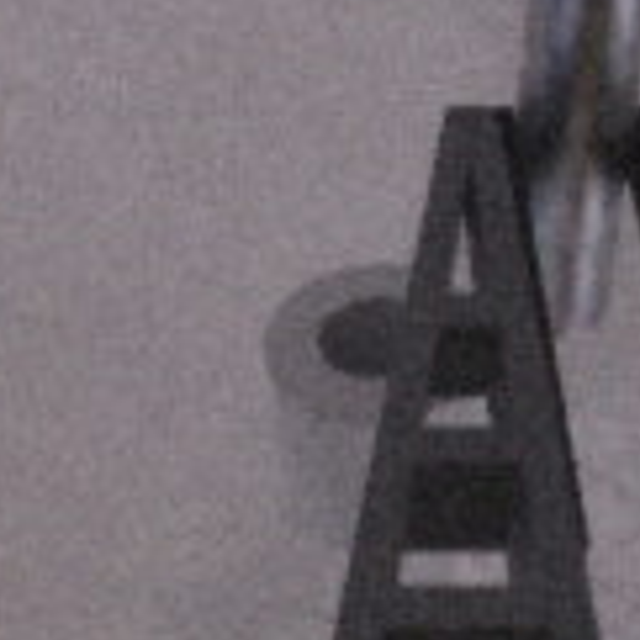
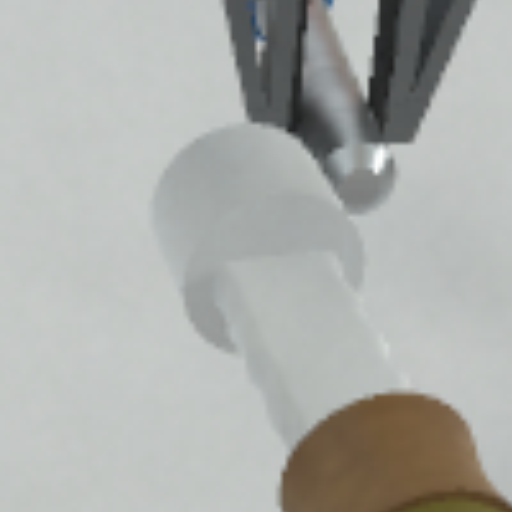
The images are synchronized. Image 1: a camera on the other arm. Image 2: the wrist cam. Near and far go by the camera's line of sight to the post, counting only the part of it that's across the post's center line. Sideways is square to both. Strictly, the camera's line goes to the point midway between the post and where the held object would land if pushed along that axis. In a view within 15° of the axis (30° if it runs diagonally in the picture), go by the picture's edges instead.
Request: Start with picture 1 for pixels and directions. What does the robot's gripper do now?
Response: Swing the grasped attachment's rear end 7 degrees left, pivoting on its leading end. Move the grasped attachment 12.0 mm right and 2.1 mm away from the camera. Then slide it straight on.
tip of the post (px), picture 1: [548, 318]
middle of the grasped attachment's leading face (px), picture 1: [376, 336]
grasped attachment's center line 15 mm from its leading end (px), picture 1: [390, 481]
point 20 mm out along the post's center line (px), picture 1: [523, 511]
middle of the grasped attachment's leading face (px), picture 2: [235, 204]
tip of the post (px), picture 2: [359, 188]
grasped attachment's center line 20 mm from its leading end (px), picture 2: [293, 314]
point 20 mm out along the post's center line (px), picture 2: [403, 298]
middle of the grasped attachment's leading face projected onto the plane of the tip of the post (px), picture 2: [233, 195]
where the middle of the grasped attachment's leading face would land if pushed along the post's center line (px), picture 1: [377, 319]
